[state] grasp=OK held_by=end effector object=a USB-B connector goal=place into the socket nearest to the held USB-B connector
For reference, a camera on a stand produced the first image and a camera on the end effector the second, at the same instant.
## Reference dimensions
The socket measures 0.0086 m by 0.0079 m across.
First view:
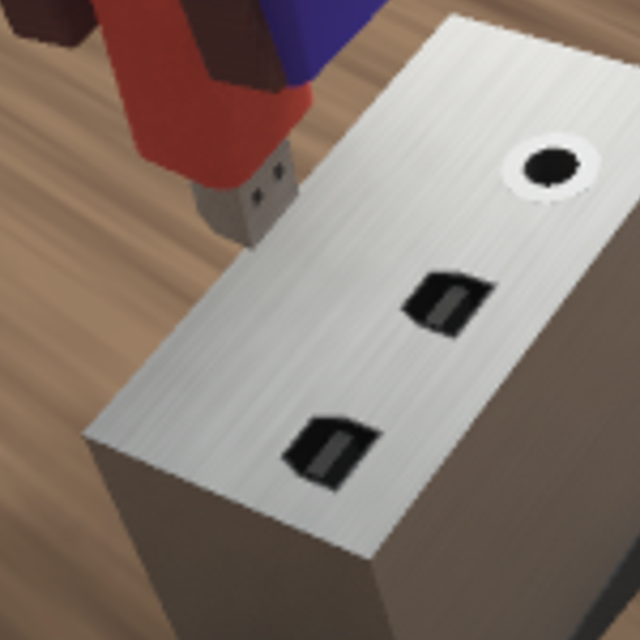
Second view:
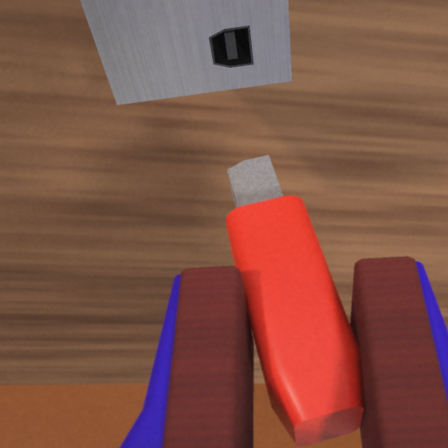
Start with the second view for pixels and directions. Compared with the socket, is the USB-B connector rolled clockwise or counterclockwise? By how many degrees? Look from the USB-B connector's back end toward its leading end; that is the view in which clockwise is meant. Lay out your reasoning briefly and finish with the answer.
Across its leading end, its midline runs from [228, 179] to [269, 170]
Matched to the socket, that would run from [228, 179] to [269, 170]
So it's rolled about 0°
Final answer: 0°

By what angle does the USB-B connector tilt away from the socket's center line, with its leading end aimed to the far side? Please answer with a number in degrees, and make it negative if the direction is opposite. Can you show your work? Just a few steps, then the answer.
If it were straight, the USB-B connector would be seen about 45° from end-on
It's seen about 48° from end-on
Its back end leans 48 - 45 = 3° to the far side, so its leading end points to the near side
Final answer: -3

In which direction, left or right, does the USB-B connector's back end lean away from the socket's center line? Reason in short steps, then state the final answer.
Leading end at [249, 174]
30 mm back along its center line: [296, 325]
If it were straight, that would be at [271, 327]
The difference has a component of 25.5 px right
At about 7.12 px/mm, that's 25.5 / 7.12 = 3.6 mm
Its back end leans asin(3.6 / 30) = 7° that way, so its leading end points left
Final answer: Right

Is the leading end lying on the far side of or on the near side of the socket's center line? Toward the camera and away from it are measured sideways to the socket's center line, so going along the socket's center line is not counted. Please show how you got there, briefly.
The second view: leading end at [249, 174], socket at [231, 48]
The first view: leading end at [246, 210], socket at [328, 449]
Let g be the gap along the axis, d the offset away from the second view's camera, and s the offset to the right in the second view
s ≈ 0.0 mm
In the second view it looks 21.0 mm out along the axis: 0.55 g + 0.84 d = 21.0
In the first view it looks 24.4 mm out along the axis: 0.66 g - 0.5 d - 0.56 s = 24.4
Solving: g = 37.4 mm, d = 0.5 mm
Final answer: Far side

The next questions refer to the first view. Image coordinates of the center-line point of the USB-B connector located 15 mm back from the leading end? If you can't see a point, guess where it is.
[220, 101]

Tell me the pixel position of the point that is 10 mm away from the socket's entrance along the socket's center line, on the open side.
[309, 390]

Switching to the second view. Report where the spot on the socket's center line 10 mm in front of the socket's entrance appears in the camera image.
[235, 76]

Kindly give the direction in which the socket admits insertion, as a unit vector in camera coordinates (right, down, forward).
[-0.12, -0.77, 0.63]

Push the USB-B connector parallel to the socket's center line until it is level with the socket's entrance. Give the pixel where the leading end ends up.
[231, 50]

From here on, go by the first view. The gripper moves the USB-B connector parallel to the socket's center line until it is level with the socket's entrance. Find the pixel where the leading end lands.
[325, 453]
